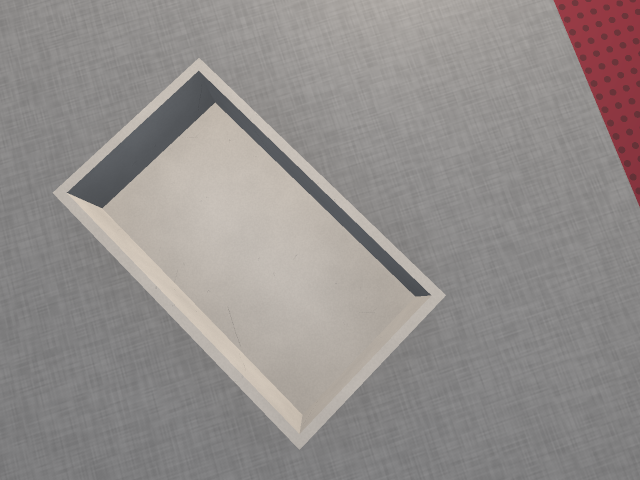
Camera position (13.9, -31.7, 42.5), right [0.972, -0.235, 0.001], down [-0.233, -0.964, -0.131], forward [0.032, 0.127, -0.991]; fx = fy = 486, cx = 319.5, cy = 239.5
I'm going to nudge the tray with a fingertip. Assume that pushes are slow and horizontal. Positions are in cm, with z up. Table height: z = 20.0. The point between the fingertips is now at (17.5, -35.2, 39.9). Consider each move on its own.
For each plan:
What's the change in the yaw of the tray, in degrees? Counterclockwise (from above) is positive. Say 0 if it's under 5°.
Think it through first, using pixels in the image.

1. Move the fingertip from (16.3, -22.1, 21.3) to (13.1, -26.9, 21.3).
Center of mass: (254, 249)
Path: (320, 87) to (276, 203)
Looking along the push, its line passes 0.2 cm left of the center of mass.
That leaves almost no lever to turn it.
Answer: 0

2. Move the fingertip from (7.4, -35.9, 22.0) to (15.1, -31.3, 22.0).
Center of mass: (254, 249)
Path: (187, 444) to (345, 289)
Looking along the push, its line passes 4.0 cm right of the center of mass.
Pushing on the right turns it counterclockwise.
Answer: 34
